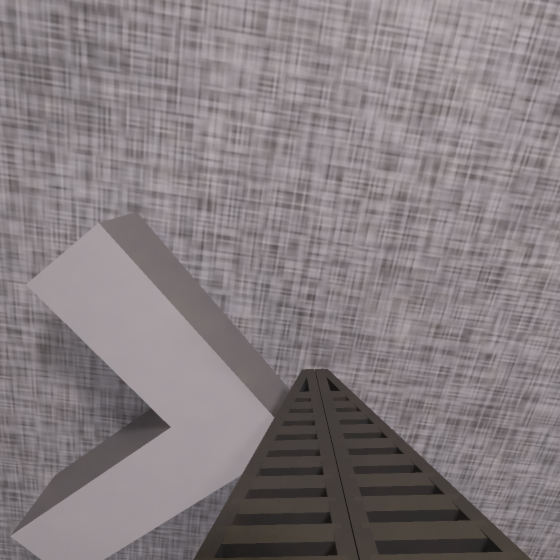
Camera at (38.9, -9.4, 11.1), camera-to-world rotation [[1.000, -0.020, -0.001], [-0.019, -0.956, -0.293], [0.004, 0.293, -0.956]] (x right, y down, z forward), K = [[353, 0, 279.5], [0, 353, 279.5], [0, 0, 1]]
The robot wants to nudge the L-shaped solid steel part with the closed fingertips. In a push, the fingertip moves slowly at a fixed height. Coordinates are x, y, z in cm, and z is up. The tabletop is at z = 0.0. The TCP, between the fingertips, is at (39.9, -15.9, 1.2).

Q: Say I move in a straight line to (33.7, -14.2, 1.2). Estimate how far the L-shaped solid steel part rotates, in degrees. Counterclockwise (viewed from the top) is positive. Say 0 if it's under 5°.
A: 22

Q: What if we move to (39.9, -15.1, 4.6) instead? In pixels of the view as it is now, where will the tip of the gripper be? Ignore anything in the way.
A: (329, 439)

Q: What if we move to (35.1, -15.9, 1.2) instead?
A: (164, 387)

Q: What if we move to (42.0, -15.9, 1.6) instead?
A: (381, 389)

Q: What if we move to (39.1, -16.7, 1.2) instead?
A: (289, 405)
